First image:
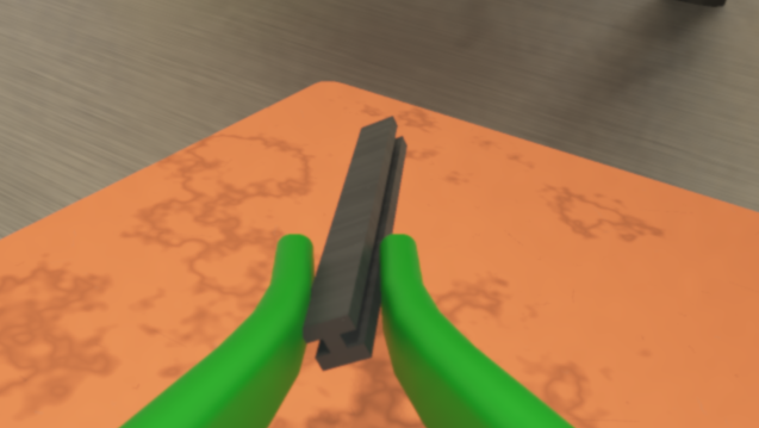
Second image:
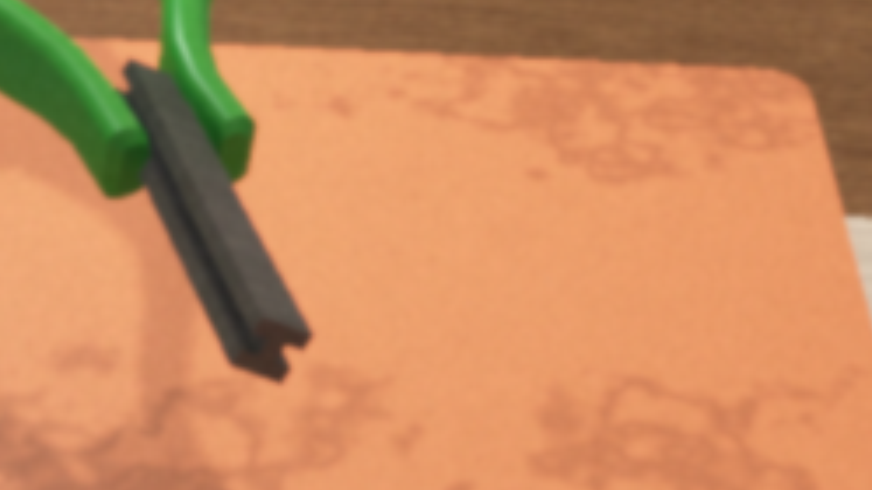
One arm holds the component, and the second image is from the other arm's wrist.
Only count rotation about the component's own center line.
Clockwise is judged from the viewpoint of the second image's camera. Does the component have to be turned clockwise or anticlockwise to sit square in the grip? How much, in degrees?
25.7 deg anticlockwise

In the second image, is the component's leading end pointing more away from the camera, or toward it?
toward
